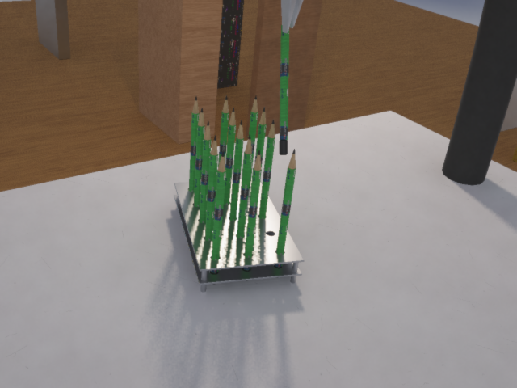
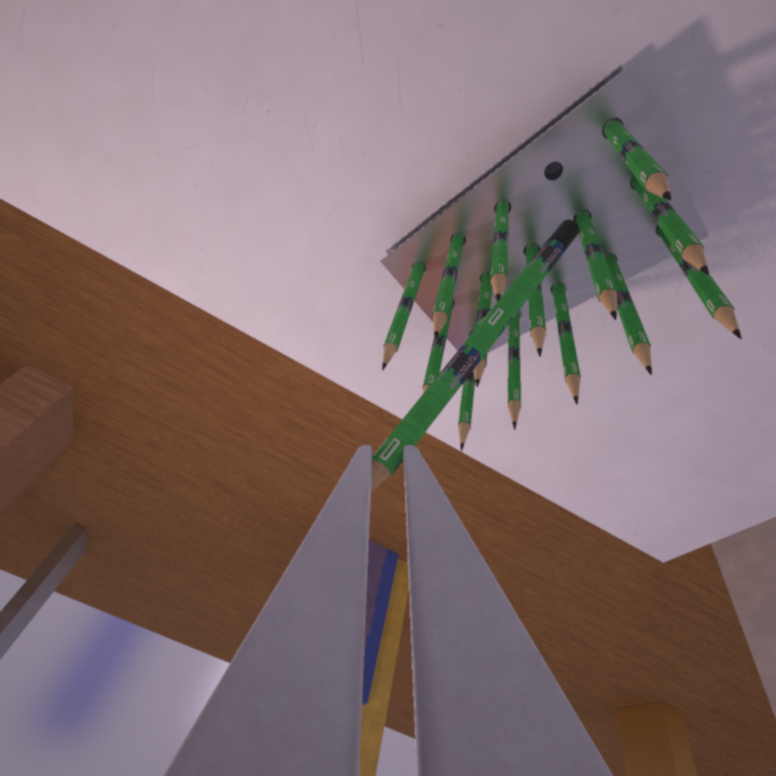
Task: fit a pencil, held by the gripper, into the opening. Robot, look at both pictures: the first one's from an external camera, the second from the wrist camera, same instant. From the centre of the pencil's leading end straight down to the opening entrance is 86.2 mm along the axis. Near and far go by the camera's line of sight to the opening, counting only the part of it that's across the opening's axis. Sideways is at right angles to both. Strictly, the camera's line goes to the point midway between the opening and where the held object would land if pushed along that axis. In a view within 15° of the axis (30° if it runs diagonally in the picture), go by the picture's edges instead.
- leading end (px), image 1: (283, 155)
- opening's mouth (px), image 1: (270, 233)
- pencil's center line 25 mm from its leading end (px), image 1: (283, 127)
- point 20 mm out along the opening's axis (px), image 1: (272, 216)
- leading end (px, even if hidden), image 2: (570, 227)
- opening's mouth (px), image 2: (553, 171)
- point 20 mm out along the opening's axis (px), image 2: (556, 182)
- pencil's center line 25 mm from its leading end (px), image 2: (539, 266)
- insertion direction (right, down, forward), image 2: [0.21, -0.63, 0.74]
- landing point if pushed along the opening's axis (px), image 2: (554, 166)
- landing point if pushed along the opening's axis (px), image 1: (272, 234)

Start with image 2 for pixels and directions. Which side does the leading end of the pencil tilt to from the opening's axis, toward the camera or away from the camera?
toward

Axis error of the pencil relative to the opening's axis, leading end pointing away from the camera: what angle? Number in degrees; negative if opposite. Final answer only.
-4

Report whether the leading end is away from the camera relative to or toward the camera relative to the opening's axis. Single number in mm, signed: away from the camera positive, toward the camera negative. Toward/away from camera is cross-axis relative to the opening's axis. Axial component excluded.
-2.2
